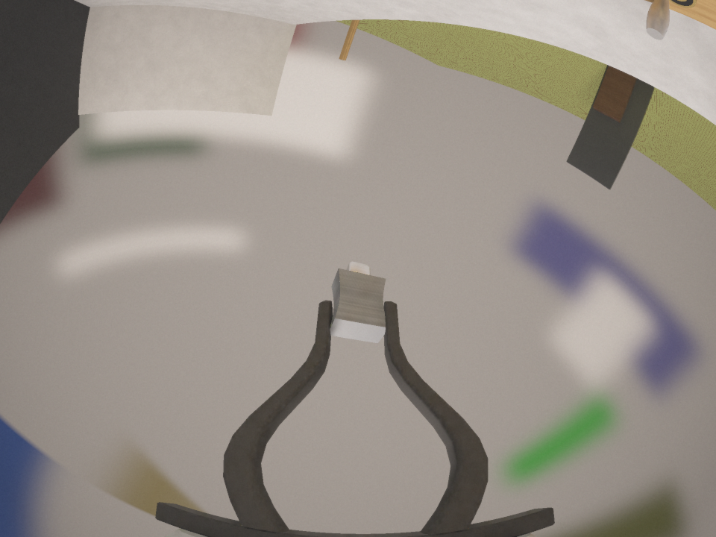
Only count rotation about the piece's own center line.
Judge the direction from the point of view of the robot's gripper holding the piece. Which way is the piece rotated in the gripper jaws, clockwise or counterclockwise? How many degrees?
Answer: 17° clockwise
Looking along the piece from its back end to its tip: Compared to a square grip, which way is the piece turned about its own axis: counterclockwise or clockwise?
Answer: Clockwise
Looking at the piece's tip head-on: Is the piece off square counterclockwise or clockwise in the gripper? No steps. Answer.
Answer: Counterclockwise
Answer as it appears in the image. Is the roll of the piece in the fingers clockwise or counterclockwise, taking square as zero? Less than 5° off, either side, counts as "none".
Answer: Clockwise
